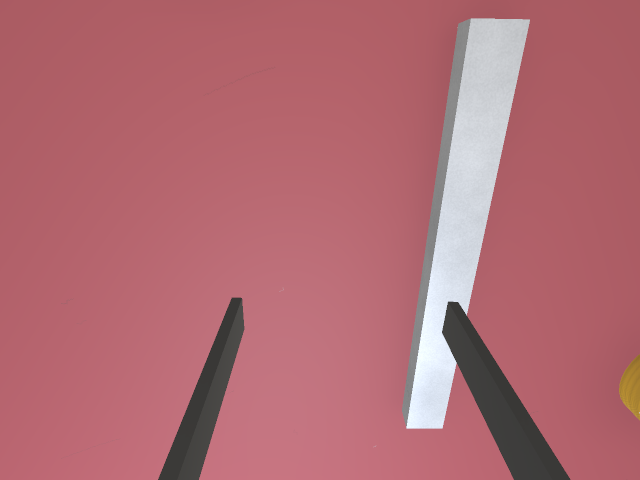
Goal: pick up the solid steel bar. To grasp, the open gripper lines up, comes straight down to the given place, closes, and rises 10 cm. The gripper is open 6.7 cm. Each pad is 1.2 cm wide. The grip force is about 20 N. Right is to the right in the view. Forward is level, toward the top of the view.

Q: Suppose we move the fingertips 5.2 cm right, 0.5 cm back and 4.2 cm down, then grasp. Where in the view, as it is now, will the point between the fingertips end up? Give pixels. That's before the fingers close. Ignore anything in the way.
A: [453, 267]

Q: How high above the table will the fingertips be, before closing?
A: 1.5 cm

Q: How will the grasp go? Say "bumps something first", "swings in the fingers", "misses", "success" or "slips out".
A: misses

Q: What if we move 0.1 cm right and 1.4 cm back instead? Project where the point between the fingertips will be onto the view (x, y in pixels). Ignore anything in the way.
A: [345, 348]

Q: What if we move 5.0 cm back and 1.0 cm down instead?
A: [339, 400]

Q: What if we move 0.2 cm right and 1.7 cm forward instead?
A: [352, 269]

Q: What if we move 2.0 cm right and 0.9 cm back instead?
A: [402, 336]

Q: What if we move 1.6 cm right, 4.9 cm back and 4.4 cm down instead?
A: [367, 344]

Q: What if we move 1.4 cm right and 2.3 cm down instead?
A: [376, 279]
